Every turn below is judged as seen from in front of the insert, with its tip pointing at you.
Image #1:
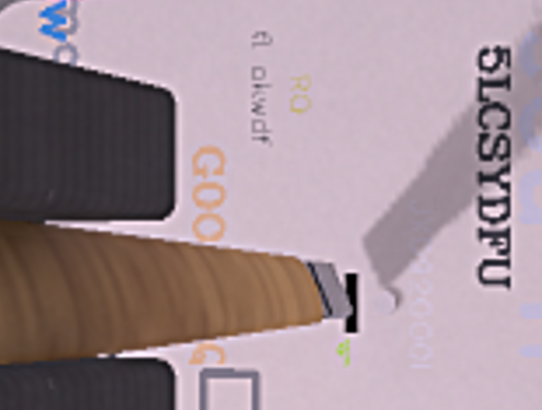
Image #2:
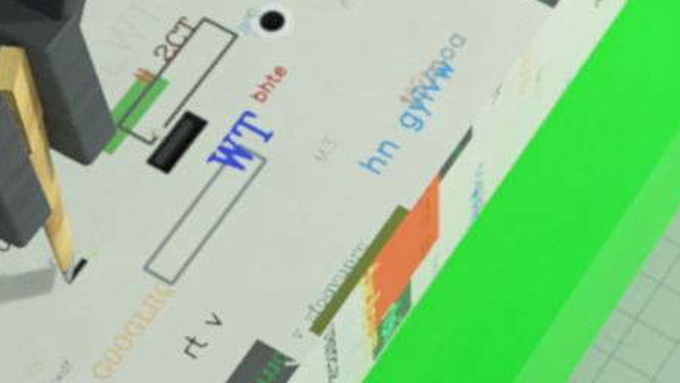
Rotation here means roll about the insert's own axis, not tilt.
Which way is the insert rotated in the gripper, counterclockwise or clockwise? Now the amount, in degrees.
26° clockwise
